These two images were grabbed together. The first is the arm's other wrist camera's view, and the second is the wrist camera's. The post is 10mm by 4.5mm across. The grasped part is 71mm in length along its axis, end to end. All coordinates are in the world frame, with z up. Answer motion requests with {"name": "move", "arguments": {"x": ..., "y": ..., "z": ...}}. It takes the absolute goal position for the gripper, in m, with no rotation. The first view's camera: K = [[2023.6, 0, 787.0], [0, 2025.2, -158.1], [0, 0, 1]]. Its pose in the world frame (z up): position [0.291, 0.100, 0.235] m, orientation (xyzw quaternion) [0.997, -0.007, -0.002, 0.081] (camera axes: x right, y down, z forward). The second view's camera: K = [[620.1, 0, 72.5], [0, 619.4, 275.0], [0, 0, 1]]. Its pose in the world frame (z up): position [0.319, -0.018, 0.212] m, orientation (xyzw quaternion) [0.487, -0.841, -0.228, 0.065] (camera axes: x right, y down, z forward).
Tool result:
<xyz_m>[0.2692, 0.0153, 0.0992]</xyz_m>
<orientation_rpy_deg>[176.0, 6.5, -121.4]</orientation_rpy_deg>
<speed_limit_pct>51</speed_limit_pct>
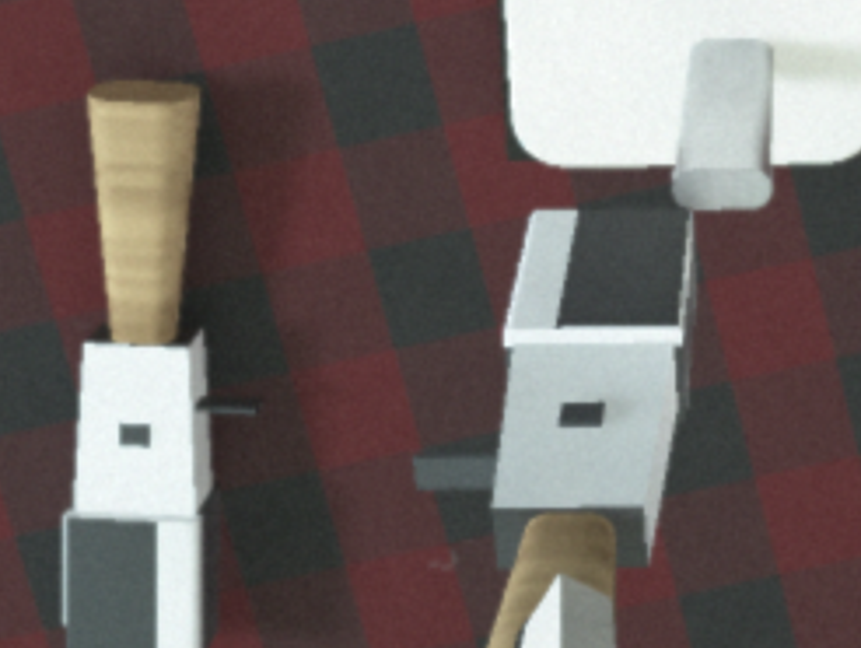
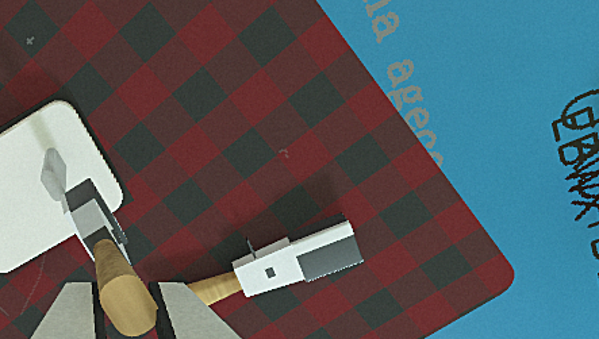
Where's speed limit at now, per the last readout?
51%
